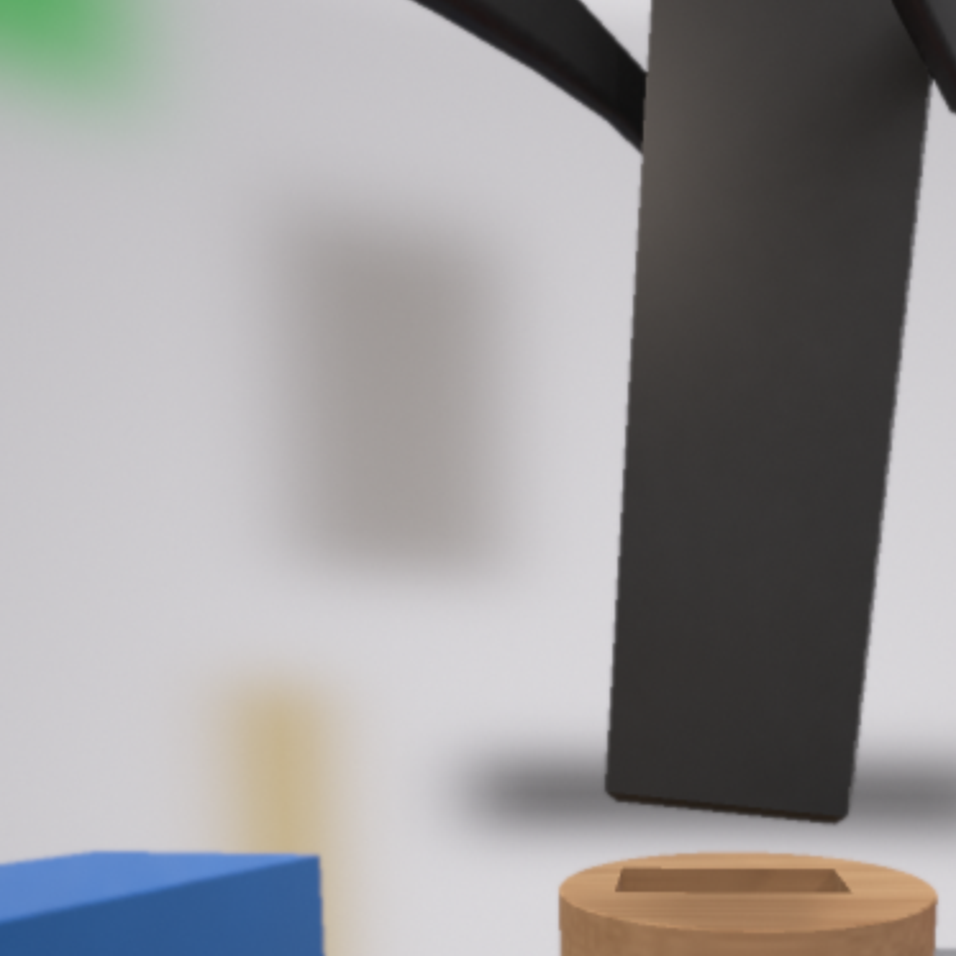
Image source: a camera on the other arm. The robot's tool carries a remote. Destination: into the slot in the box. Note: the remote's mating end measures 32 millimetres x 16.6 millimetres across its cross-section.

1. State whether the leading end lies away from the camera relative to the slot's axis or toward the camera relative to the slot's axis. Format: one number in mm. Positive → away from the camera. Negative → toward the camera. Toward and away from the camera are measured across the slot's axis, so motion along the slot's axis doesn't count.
-8.5
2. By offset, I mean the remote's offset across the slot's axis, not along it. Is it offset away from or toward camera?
Toward
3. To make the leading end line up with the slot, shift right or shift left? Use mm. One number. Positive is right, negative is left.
-0.1
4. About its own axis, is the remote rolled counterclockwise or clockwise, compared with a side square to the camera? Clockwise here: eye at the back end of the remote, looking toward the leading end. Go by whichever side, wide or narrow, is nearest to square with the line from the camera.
clockwise
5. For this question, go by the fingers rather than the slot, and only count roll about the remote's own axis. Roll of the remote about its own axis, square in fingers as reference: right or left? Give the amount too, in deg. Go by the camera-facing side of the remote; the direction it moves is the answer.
right, 23°
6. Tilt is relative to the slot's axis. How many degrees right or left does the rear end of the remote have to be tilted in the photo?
4° left.
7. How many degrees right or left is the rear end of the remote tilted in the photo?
4° right.
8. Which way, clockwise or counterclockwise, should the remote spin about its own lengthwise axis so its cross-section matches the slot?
counterclockwise
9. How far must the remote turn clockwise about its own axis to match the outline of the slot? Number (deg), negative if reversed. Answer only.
-11
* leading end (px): (732, 806)
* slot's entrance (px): (731, 879)
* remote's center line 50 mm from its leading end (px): (766, 417)
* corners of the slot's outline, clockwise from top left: (622, 868), (834, 868), (852, 893), (614, 892)
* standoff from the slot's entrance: 12.0 mm
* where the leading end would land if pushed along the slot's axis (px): (731, 891)
